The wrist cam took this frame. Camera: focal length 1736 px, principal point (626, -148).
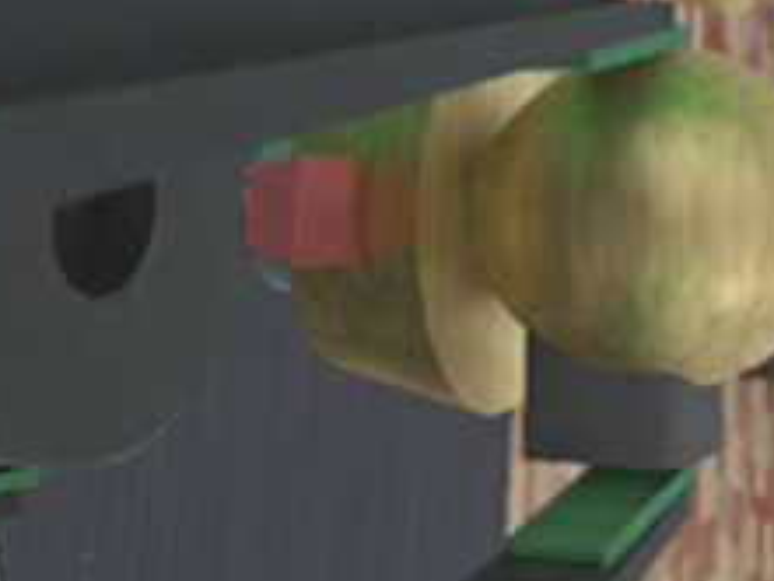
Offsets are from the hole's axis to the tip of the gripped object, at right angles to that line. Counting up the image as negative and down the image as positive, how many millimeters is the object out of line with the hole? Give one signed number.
-1 mm
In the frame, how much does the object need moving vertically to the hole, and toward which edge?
1 mm, toward the bottom edge
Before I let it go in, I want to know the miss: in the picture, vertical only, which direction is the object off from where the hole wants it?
Up
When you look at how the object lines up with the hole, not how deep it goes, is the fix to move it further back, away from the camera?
No
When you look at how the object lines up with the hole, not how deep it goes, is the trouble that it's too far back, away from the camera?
Yes
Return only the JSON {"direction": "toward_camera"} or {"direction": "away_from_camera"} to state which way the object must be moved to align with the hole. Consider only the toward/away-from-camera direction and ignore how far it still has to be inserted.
{"direction": "toward_camera"}
